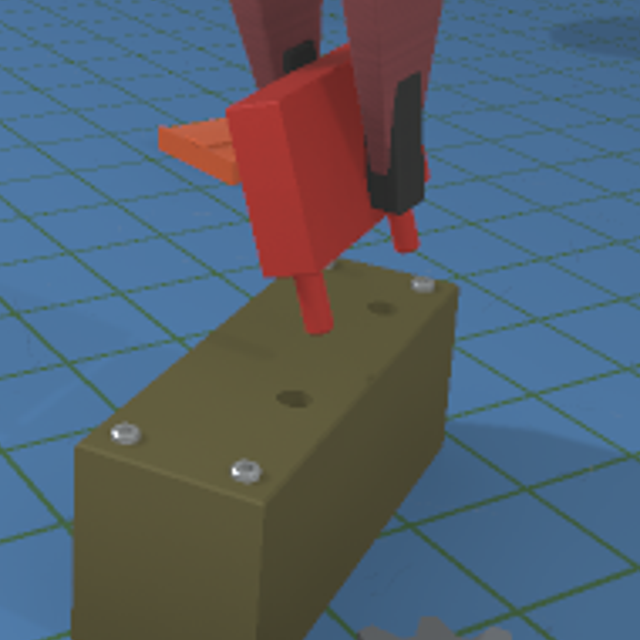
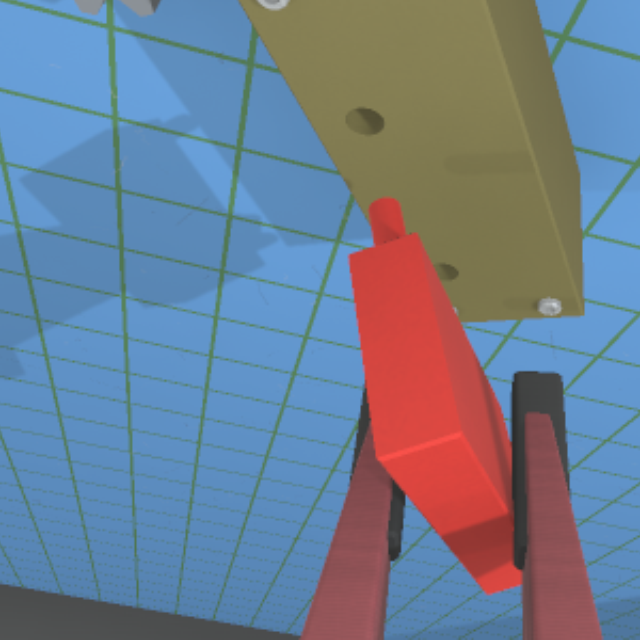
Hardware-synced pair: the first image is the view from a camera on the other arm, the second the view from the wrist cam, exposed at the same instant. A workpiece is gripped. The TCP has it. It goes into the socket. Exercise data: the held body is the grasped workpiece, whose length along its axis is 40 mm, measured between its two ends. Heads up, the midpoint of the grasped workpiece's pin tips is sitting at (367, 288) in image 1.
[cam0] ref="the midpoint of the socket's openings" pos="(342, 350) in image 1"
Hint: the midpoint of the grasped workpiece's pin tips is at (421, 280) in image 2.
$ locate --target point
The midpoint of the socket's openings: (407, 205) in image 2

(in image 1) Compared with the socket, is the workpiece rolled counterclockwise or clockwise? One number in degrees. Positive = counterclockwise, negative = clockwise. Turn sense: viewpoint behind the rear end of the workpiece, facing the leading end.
-1

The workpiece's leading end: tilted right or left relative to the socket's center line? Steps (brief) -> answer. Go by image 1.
Leading end at (367, 288)
30 mm back along its center line: (330, 122)
If it were straight, that would be at (380, 124)
The difference has a component of 50.0 px left
At about 5.96 px/mm, that's 50.0 / 5.96 = 8.4 mm
Its rear end leans asin(8.4 / 30) = 16° that way, so its leading end points right
=> Right

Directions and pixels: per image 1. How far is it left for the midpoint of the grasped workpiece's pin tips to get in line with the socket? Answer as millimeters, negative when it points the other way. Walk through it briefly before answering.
Leading end at (367, 288), socket at (342, 350)
Gap along the axis ≈ 7.7 mm
Pushed straight in, it lands at (363, 328)
Its miss has a component of 19.7 px right
Scale that way ≈ 5.86 px/mm
Offset = 19.7 / 5.86 = 3.4 mm
=> 3.4

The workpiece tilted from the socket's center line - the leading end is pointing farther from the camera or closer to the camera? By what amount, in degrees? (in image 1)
6° closer

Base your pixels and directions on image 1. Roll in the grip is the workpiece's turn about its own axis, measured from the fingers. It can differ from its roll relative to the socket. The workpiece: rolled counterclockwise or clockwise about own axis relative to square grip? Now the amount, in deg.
16° counterclockwise

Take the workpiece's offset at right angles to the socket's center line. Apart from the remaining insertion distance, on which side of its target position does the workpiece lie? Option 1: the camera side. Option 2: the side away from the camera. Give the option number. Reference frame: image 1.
2

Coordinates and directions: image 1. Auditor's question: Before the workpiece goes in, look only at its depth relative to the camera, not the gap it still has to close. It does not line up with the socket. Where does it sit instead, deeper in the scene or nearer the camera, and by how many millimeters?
Deeper in the scene, 9.7 mm

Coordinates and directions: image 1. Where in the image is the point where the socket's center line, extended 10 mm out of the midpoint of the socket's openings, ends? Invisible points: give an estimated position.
(346, 296)

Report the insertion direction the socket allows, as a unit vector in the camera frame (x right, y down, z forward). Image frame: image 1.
[-0.03, 0.95, 0.30]

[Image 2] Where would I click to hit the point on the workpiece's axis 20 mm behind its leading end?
(445, 389)

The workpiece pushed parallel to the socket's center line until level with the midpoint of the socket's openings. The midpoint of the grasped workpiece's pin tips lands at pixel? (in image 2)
(426, 241)

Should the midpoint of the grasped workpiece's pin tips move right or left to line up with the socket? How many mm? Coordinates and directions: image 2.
3.9 mm left

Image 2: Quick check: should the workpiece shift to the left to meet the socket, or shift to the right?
It should shift to the left.
